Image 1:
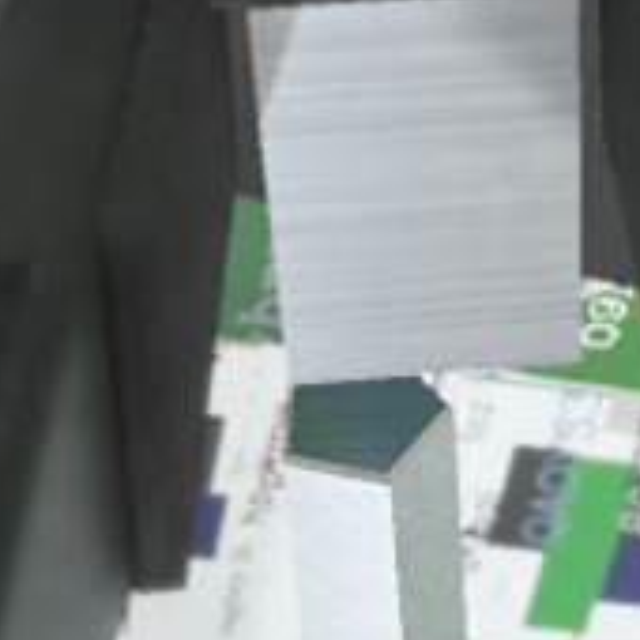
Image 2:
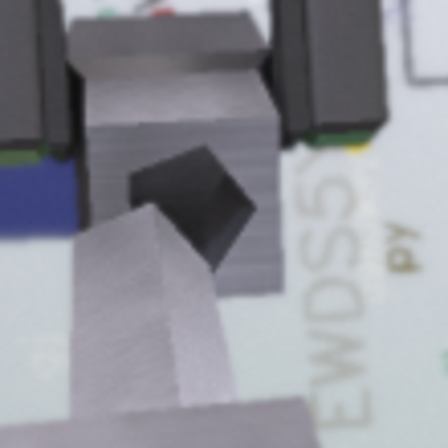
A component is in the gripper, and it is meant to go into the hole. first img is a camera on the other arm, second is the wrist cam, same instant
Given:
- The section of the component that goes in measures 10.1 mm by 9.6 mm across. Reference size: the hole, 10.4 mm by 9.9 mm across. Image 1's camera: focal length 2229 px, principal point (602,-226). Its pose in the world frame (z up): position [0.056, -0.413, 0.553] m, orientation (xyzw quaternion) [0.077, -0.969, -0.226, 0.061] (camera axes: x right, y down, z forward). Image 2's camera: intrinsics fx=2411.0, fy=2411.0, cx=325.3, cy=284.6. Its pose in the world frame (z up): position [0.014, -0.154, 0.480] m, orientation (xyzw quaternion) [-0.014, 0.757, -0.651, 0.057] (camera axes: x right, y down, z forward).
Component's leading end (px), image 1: (361,411)
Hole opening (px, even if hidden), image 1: (430,272)
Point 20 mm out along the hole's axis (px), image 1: (444,523)
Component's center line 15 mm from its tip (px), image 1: (375,584)
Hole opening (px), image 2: (187,211)
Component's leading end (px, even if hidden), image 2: (135,271)
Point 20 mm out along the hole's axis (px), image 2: (199,270)
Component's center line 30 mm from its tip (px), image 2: (146,385)
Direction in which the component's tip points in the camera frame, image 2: [-0.10, -0.23, 0.97]
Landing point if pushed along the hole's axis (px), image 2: (132,236)
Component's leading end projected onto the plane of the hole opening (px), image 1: (347,256)

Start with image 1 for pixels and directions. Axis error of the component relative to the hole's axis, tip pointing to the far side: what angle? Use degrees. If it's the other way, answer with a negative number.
0

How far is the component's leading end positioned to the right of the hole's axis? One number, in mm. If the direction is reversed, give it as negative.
-4

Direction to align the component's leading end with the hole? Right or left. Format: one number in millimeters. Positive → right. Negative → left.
4

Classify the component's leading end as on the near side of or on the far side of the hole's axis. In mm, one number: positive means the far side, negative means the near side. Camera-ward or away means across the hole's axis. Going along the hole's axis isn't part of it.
2
